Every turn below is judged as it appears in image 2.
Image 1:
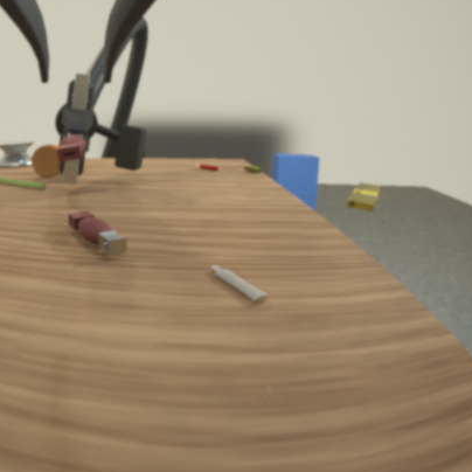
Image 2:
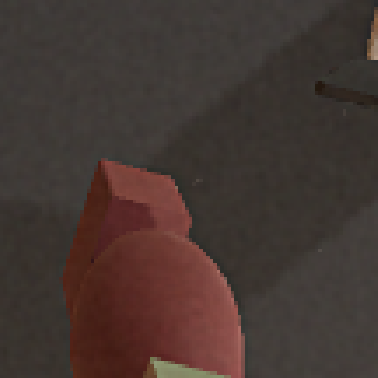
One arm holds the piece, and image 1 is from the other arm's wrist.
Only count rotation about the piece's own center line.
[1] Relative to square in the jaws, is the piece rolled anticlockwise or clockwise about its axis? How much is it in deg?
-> 17° clockwise
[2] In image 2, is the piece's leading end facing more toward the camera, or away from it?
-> away
